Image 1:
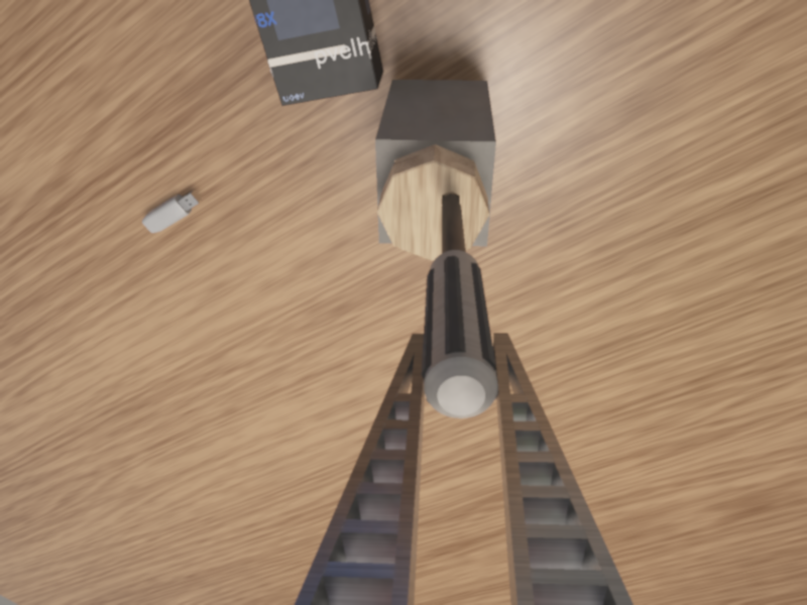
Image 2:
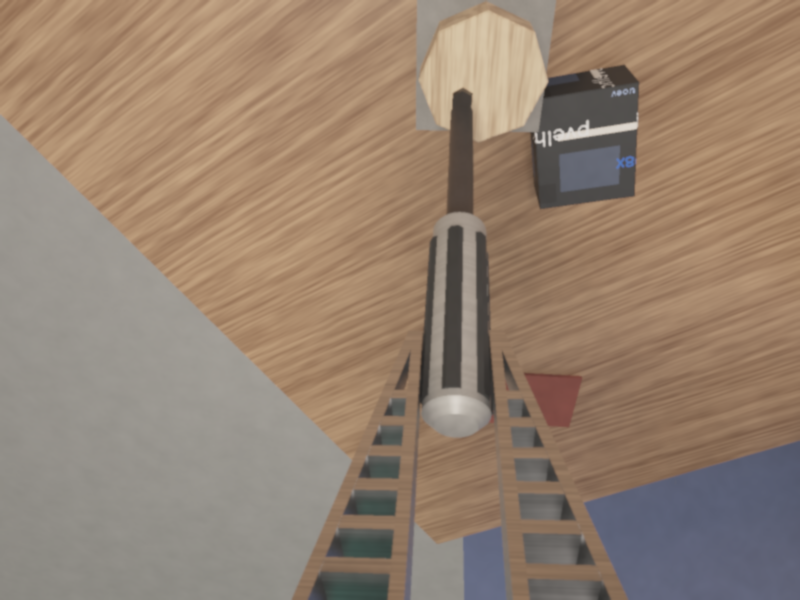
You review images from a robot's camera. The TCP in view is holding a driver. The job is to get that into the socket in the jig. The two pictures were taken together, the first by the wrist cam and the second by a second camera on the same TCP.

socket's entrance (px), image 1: (450, 200)
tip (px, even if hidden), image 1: (450, 202)
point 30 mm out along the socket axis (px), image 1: (450, 234)
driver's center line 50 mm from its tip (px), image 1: (453, 240)
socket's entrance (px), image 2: (462, 98)
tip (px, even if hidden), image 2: (462, 100)
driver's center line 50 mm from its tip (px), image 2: (460, 173)
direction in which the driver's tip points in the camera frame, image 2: [0.08, -0.73, 0.67]
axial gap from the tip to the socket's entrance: 2 mm
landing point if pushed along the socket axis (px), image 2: (461, 98)
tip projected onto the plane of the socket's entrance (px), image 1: (451, 200)
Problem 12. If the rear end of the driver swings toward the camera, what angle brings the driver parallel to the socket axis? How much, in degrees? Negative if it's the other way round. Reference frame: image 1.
-11
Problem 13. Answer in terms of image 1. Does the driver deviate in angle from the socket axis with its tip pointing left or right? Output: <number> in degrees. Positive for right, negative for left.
-1
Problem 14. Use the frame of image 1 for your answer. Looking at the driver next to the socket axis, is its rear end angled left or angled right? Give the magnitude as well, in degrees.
right, 1 degree
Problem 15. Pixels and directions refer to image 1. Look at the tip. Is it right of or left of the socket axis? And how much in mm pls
0 mm
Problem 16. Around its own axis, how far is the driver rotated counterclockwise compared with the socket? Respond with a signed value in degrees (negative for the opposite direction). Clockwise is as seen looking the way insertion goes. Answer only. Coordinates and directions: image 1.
3
